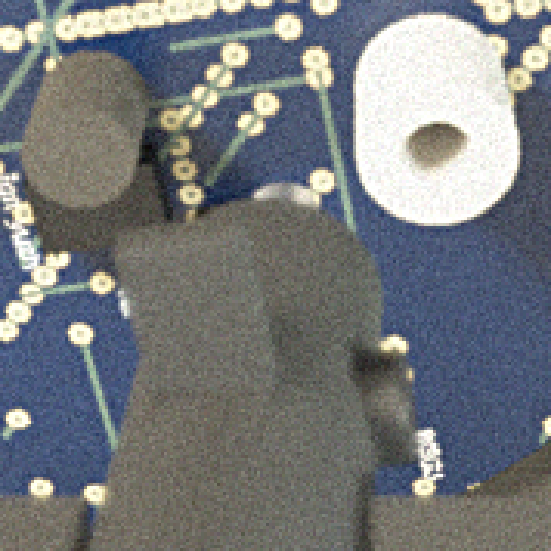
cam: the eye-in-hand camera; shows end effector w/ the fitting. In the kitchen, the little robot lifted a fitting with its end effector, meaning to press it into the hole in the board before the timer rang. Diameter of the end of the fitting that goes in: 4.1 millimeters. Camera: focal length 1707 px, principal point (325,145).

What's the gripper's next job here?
Swing the fitting's tail end 2° right and 2° farther from the camera, pivoting on its leading end. Move the fitting 9.2 mm right and 2.8 mm farther from the camera. Then guide it straight in.
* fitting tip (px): (284,213)
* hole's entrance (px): (437,153)
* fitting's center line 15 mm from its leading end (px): (262,355)
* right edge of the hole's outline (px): (473,152)
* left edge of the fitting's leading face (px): (249,213)
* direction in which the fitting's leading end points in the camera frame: [0.05, -0.43, 0.90]
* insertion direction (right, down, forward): [0.01, -0.46, 0.89]
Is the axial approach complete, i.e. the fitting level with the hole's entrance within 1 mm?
no
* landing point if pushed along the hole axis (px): (290,117)
